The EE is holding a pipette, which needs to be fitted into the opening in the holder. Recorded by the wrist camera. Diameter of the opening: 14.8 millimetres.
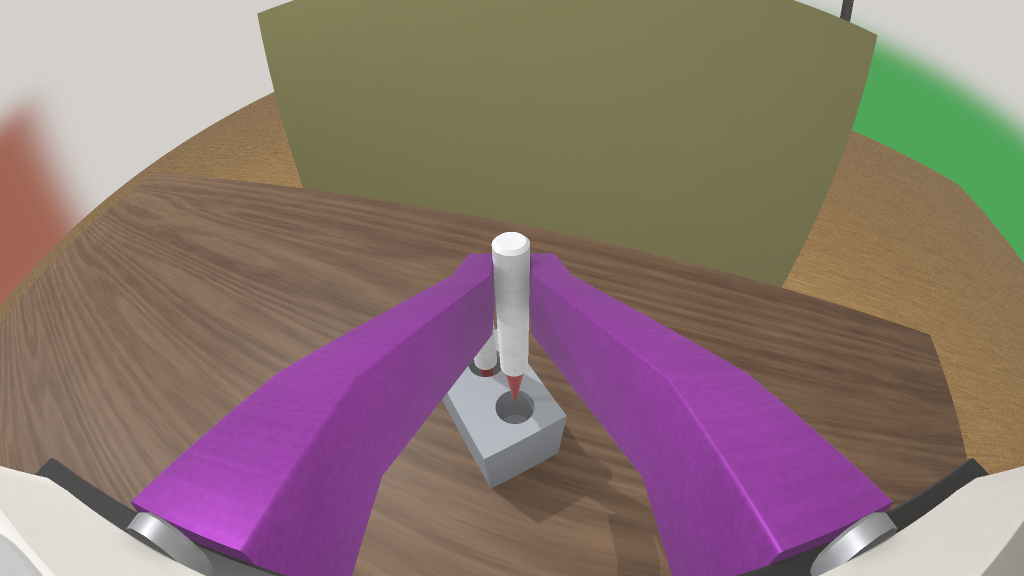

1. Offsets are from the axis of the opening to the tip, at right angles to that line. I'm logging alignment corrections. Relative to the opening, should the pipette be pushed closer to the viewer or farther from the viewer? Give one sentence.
It should be pushed closer to the viewer.
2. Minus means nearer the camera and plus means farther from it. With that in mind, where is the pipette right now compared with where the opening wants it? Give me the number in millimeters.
+3.2 mm
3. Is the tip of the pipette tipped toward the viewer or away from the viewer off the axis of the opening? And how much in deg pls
0 degrees
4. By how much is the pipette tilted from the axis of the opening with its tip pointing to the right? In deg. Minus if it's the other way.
0
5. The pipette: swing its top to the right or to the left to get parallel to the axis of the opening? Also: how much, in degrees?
0 degrees
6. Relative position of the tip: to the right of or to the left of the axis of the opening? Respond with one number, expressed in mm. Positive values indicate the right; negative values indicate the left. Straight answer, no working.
+0.1
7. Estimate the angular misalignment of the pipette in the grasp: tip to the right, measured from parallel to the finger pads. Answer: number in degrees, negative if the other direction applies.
+1
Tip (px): (515, 397)
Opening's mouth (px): (514, 406)
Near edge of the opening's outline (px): (515, 424)
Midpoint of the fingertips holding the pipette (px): (512, 280)
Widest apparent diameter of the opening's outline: 39 px
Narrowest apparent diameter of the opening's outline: 34 px
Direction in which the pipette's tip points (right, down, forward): [0.02, 0.72, 0.70]
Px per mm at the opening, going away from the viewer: 2.3
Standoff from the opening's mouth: 1.2 mm
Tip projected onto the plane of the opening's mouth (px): (515, 399)
